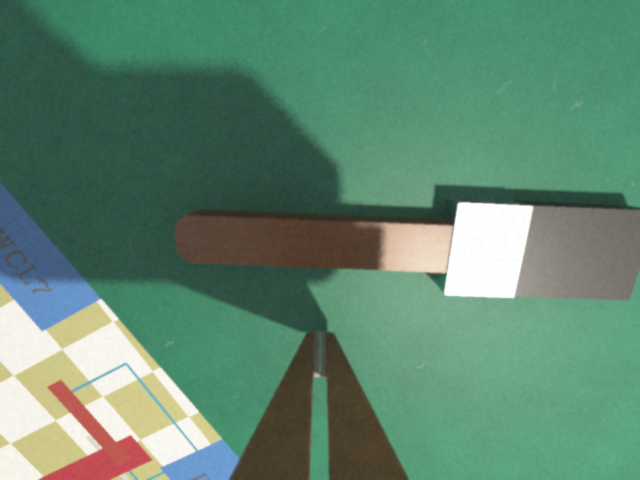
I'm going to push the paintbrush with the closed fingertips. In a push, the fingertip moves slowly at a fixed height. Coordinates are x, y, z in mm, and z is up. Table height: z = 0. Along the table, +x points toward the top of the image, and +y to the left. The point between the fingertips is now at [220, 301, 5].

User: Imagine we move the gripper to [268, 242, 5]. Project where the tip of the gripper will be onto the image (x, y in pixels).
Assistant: [477, 224]

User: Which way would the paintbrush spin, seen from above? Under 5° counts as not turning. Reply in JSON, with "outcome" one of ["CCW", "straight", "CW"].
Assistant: {"outcome": "straight"}

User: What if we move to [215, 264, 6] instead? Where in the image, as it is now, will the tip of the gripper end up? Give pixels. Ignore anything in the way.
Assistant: [409, 349]

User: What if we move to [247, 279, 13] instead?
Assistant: [379, 284]

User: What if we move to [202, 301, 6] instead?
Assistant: [321, 374]

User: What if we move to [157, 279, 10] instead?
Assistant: [369, 465]
